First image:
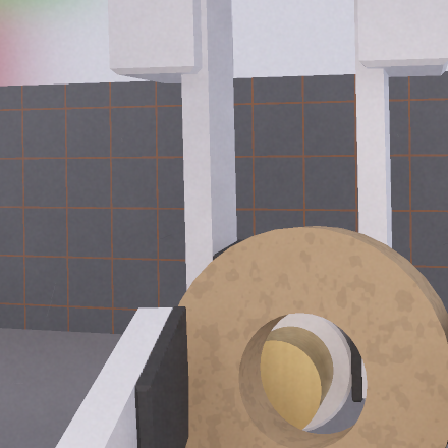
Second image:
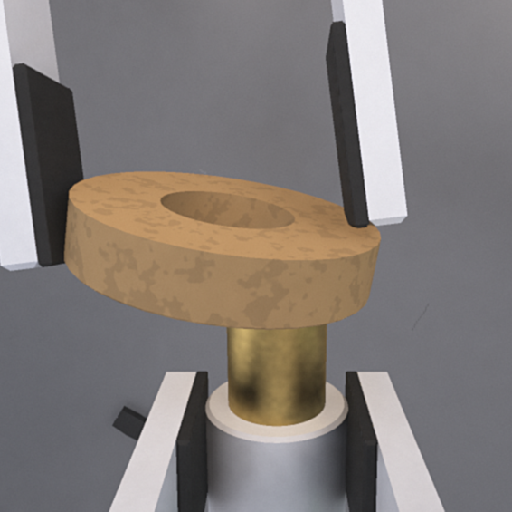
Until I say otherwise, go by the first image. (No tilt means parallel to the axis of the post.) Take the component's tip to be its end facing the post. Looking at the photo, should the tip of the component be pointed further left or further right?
It should be pointed further left.
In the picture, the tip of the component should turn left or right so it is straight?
left
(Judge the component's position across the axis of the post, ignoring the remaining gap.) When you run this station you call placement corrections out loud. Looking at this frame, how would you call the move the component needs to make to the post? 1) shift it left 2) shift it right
1
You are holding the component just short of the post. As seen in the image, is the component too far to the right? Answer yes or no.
Yes
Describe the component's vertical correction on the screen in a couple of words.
Move it down
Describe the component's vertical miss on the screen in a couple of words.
Too far up
